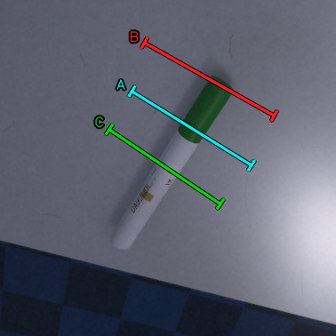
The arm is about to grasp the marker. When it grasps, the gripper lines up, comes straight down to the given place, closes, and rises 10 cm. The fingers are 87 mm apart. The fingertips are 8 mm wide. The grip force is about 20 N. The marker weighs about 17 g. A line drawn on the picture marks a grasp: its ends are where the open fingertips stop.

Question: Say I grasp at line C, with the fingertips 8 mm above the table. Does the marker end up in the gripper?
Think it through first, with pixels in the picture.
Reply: Open fingertips: (109, 129) and (220, 204)
Way in: clear.
The fingers overlap it by 9 mm from their tips.
Width at the pads: 16 mm
Once gripped, the pads press on it head-on.
Weight: about 17 g
Center of mass: (166, 169), 1 mm horizontally from the middle of where it's gripped
The pads can hold that.
Answer: Yes.
